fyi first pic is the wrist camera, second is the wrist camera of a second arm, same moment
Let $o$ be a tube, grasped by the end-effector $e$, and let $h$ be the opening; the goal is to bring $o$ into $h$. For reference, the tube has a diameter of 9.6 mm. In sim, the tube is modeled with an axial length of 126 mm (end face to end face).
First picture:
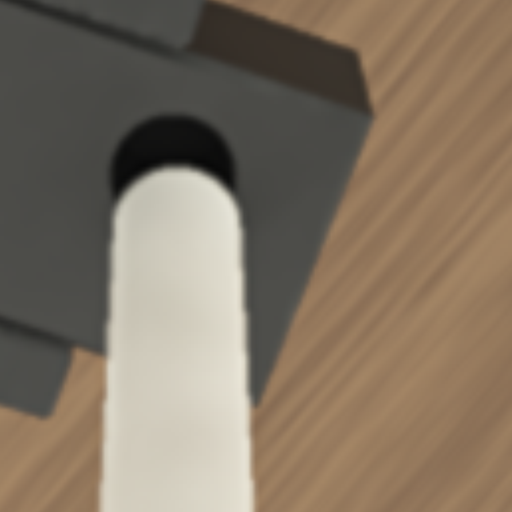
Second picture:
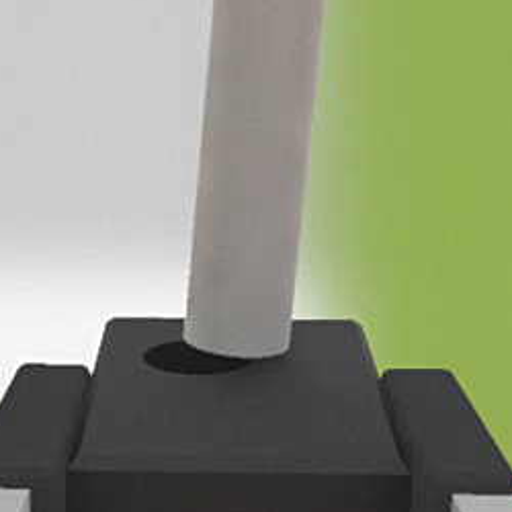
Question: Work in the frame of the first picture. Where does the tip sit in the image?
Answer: x=176, y=228

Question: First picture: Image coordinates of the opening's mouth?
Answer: x=173, y=175

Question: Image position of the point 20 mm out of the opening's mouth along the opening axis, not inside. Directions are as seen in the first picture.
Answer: x=175, y=266

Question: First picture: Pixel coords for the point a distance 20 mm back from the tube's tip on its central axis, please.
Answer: x=176, y=342

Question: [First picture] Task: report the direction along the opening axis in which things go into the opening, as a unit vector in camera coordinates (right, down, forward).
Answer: [-0.01, -0.46, 0.89]

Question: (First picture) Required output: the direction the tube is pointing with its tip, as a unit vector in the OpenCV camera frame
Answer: [0.00, -0.52, 0.85]

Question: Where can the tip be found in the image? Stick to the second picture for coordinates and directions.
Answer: x=236, y=340

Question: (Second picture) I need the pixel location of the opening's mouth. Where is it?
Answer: x=197, y=356

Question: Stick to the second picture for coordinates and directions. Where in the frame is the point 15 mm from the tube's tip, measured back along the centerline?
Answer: x=252, y=178

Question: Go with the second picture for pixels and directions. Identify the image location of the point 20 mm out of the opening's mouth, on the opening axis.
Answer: x=200, y=135

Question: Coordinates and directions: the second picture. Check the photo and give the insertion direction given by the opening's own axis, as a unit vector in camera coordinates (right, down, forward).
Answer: [-0.02, 0.97, 0.24]

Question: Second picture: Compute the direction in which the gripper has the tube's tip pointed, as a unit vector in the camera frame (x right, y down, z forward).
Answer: [-0.09, 0.97, 0.22]

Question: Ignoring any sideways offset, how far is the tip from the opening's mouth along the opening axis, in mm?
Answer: 1 mm

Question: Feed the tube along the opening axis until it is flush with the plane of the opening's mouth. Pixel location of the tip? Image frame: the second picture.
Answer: x=236, y=352

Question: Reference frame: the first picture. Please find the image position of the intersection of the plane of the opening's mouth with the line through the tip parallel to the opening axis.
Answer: x=176, y=223

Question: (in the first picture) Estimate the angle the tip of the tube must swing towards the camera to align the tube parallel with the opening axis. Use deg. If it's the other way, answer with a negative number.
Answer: -4

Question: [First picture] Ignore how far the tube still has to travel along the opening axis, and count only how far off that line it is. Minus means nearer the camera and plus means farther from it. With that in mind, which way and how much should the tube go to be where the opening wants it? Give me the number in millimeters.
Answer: -4 mm

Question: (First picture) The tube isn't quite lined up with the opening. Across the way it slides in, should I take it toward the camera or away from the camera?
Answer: toward

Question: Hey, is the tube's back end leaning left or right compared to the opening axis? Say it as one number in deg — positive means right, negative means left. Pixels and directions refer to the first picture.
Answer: -1

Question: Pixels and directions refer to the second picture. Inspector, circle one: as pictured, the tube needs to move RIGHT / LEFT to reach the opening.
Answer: Left

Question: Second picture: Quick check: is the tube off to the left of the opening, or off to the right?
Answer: It's off to the right.
